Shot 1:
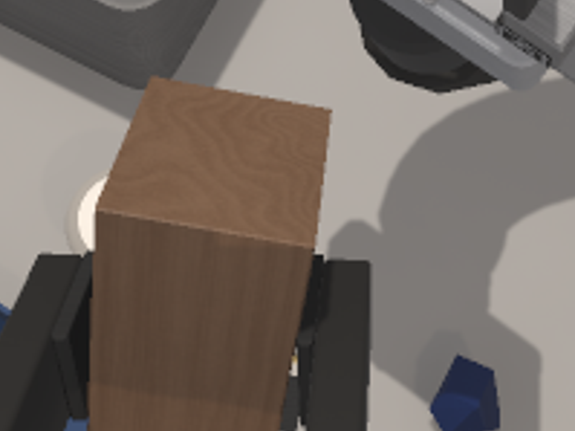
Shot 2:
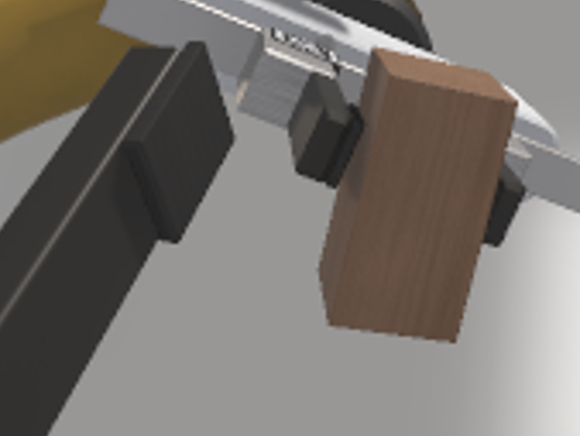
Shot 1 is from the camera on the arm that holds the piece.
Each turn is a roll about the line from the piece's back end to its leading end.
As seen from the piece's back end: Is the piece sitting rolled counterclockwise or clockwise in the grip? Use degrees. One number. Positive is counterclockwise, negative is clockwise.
-10.7
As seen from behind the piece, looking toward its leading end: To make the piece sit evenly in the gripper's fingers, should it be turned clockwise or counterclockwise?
counterclockwise
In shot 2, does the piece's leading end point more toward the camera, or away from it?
toward
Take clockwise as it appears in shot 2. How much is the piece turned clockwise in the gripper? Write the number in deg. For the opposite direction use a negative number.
-10.7
